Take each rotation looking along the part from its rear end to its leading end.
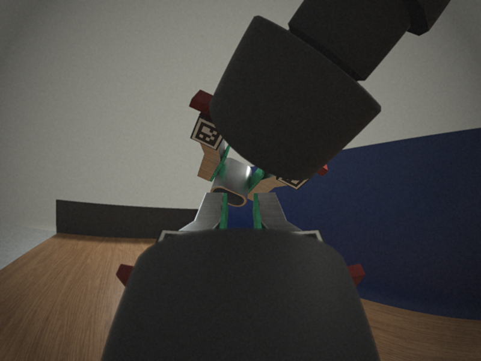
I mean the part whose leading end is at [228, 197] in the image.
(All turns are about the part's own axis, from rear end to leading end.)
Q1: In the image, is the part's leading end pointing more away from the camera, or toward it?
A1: Toward
